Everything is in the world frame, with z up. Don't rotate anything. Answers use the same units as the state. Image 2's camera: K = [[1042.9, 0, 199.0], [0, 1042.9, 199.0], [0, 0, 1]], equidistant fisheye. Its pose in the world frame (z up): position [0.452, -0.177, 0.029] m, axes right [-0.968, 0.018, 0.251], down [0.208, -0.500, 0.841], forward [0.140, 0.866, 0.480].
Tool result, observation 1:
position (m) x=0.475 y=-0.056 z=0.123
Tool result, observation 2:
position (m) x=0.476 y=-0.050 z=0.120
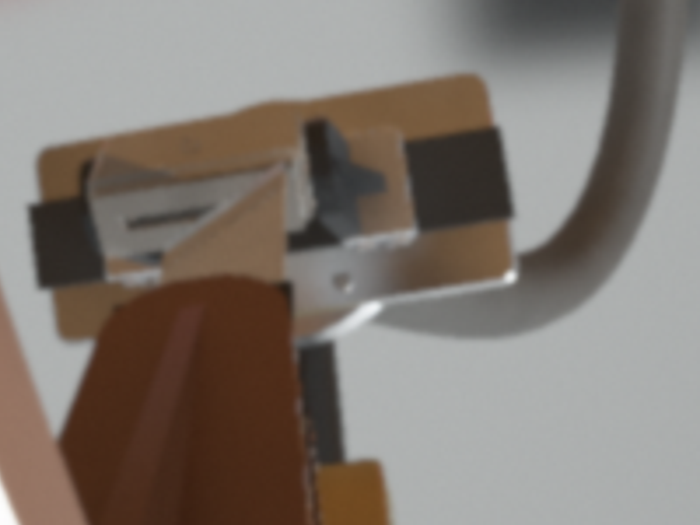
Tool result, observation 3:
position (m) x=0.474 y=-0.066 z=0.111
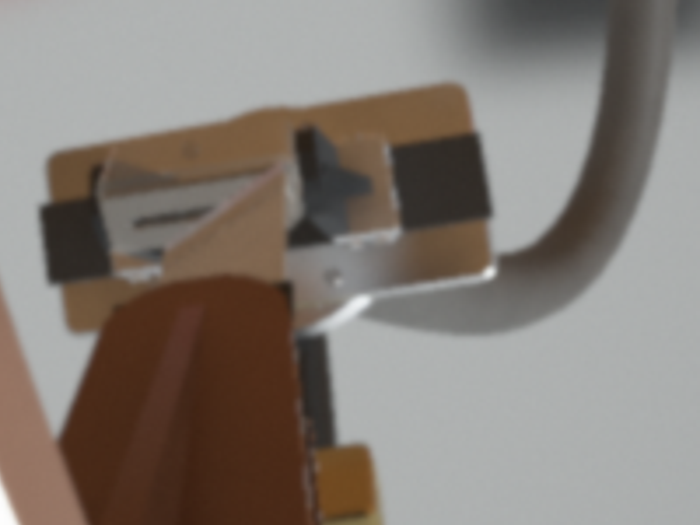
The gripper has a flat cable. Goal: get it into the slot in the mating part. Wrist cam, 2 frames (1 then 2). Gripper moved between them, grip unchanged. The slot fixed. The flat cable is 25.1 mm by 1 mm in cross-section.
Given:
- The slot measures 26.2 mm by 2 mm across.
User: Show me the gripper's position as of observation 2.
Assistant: x=0.476 y=-0.050 z=0.120
